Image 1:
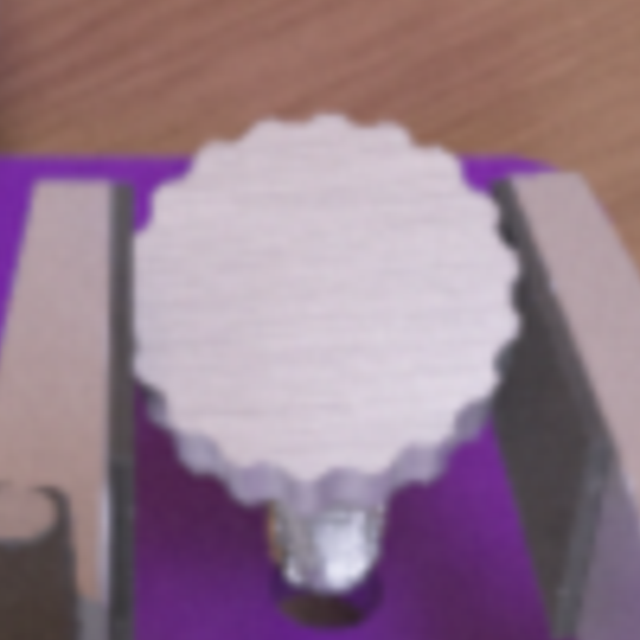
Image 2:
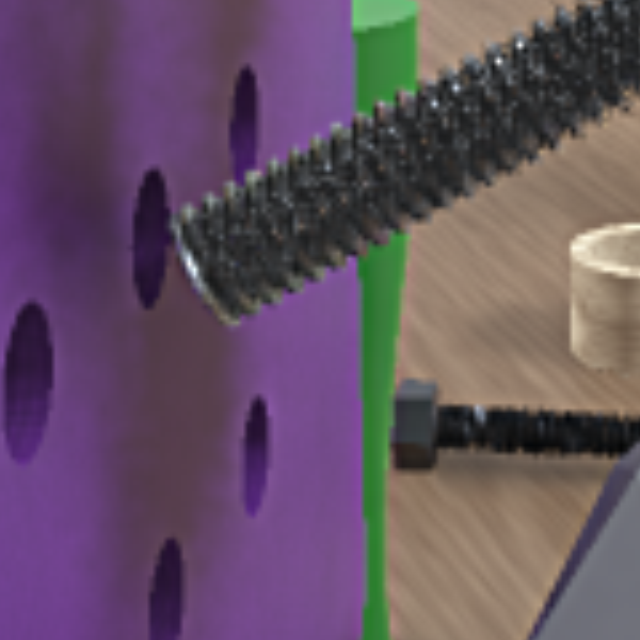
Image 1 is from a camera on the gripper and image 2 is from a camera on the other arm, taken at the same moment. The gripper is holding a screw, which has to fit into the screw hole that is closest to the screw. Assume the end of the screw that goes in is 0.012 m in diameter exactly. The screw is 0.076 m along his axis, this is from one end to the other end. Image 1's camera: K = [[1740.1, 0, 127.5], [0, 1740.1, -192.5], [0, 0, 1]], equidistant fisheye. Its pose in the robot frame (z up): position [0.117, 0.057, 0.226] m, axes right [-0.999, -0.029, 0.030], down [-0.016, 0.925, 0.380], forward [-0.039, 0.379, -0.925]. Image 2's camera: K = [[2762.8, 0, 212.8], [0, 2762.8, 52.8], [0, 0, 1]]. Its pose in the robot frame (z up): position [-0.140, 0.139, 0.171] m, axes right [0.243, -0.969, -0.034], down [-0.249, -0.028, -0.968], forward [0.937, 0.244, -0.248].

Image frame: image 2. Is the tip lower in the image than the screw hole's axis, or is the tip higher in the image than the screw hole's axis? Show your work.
Tip at (199, 272), screw hole at (151, 237)
Gap along the axis ≈ 4.3 mm
Pushed straight in, it lands at (153, 269)
Its miss has a component of 31.9 px down in the image
Scale that way ≈ 11.16 px/mm
Offset = 31.9 / 11.16 = 2.9 mm
Final answer: Lower
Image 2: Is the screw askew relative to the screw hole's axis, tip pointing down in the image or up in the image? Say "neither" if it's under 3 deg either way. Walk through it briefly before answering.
Tip at (199, 272)
30 mm back along its center line: (493, 113)
If it were straight, that would be at (534, 288)
The difference has a component of 173.5 px up in the image
At about 11.47 px/mm, that's 173.5 / 11.47 = 15.1 mm
Its back end leans asin(15.1 / 30) = 30° that way, so its tip points down in the image
Final answer: Down
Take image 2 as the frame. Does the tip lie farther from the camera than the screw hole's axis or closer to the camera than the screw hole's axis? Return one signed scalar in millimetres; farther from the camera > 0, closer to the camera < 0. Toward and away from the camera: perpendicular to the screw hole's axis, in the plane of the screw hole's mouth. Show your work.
Image 2: tip at (199, 272), screw hole at (151, 237)
Image 1: tip at (326, 543), screw hole at (326, 588)
Let g be the gap along the axis, d the offset away from image 2's camera, and s the offset downward in image 2
s ≈ 2.9 mm
In image 2 it looks 4.5 mm out along the axis: 0.96 g + 0.26 d = 4.5
In image 1 it looks -0.8 mm across the axis (right is positive): -0.99 d + 0.11 s = -0.8
Solving: g = 4.4 mm, d = 1.1 mm
Final answer: 1.1
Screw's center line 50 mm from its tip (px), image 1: (322, 403)
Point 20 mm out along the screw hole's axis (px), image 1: (345, 462)
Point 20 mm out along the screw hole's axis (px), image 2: (370, 247)
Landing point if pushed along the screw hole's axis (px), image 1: (322, 569)
